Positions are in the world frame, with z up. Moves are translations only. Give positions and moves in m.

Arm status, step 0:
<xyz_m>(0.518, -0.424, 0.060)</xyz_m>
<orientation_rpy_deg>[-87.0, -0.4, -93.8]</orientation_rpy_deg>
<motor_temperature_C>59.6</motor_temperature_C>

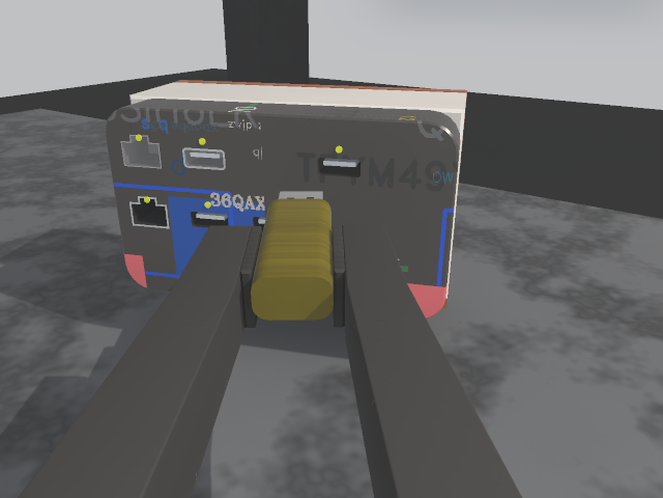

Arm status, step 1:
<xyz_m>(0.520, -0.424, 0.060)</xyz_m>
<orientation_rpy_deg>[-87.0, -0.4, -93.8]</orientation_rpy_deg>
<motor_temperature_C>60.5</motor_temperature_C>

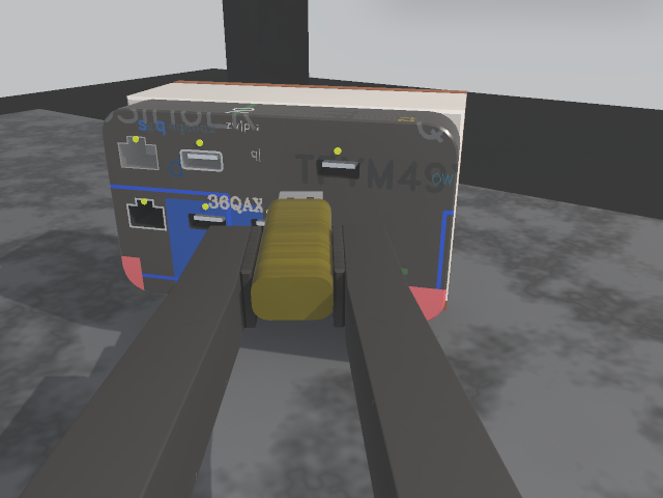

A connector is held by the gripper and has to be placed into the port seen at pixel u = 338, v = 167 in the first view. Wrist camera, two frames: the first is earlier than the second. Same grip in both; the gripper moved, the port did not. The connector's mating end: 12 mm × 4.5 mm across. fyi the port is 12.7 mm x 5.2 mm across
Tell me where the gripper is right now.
(0.520, -0.424, 0.060)
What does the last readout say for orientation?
[-87.0, -0.4, -93.8]
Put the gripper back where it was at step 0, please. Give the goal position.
(0.518, -0.424, 0.060)
